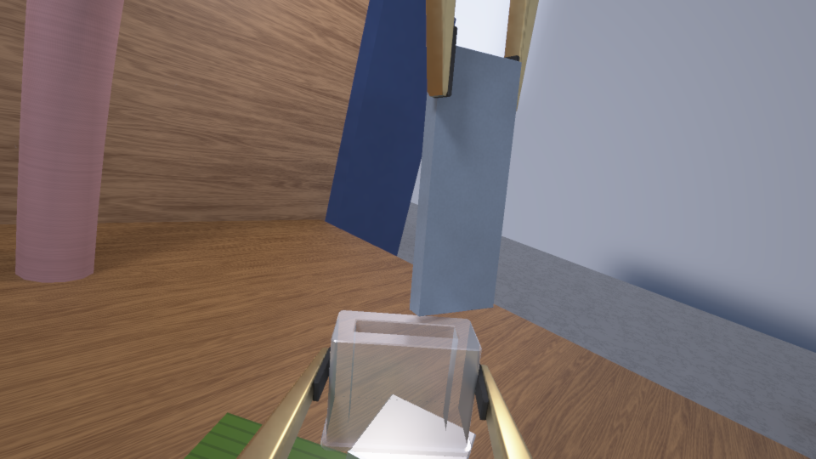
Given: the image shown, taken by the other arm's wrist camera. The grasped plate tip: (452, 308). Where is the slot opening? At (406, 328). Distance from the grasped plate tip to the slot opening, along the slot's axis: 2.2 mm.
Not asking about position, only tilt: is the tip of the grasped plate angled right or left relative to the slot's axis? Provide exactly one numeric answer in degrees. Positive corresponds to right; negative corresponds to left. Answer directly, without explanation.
1

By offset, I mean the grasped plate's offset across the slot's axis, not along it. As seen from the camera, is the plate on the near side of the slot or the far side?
far

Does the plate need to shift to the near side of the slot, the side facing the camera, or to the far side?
near

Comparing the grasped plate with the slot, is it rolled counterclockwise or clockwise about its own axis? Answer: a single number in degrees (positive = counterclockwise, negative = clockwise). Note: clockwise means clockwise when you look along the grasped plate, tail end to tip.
24

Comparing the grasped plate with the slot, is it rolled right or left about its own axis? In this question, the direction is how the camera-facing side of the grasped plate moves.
right

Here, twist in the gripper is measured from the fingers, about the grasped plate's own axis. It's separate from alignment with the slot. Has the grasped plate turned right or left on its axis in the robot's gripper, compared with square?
left

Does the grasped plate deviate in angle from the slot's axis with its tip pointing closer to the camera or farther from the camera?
closer

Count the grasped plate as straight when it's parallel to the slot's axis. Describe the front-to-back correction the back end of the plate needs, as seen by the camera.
Leaning toward the camera

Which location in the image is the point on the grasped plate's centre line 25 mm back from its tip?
(459, 241)

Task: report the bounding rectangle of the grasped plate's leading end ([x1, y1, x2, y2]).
[409, 301, 493, 316]

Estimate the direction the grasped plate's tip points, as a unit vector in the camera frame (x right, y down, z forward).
[-0.08, 0.98, 0.16]

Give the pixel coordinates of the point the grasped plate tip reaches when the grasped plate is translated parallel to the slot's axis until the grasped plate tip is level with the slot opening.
(451, 314)
